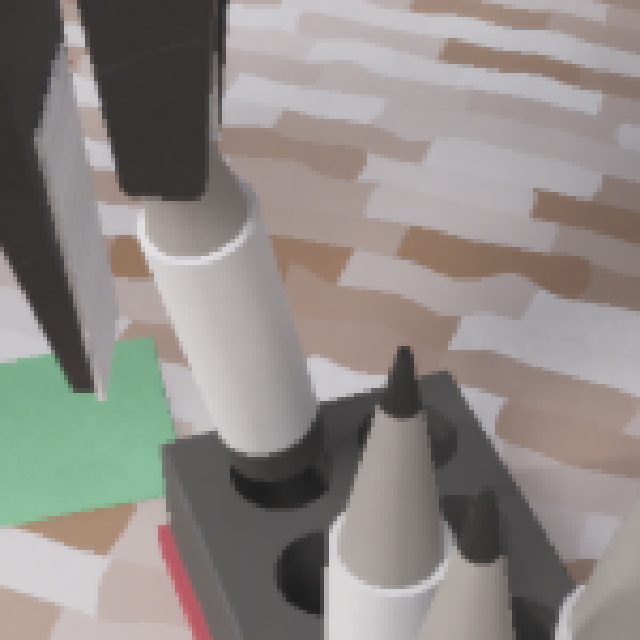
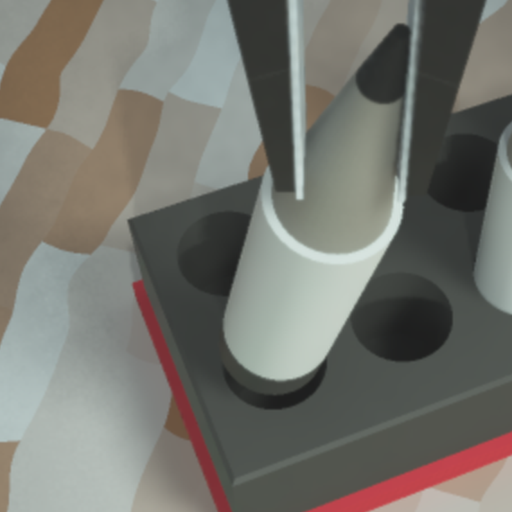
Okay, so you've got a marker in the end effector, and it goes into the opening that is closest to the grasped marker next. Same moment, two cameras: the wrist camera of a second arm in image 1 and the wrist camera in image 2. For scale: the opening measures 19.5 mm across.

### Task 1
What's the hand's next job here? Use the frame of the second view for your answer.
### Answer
Swing the marker's top 9° left and 11° away from the camera, pivoting on its leading end. Shift the marker 0.9 mm away from the camera. Then slide it straight in.
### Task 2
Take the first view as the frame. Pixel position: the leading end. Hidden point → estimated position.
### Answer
(276, 440)
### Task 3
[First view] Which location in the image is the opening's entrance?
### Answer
(281, 471)
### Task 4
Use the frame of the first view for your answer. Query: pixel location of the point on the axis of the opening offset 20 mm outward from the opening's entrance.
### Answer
(280, 397)
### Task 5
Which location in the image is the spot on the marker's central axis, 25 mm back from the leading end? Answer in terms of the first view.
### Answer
(248, 361)
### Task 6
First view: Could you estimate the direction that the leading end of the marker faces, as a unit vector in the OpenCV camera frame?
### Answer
[0.13, 0.47, 0.87]
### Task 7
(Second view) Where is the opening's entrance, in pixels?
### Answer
(274, 362)
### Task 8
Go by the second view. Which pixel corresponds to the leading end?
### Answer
(271, 345)
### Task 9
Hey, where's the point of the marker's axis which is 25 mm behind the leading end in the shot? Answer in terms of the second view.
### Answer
(291, 296)
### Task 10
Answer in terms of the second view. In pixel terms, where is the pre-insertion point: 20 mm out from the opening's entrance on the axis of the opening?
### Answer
(269, 308)
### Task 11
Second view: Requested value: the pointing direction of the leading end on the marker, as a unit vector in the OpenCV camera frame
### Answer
[-0.19, 0.33, 0.93]
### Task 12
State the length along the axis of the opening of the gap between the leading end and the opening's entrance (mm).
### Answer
8.3
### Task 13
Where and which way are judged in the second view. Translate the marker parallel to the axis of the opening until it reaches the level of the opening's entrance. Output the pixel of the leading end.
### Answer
(272, 366)
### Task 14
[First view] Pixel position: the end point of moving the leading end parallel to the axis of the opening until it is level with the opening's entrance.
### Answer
(277, 470)
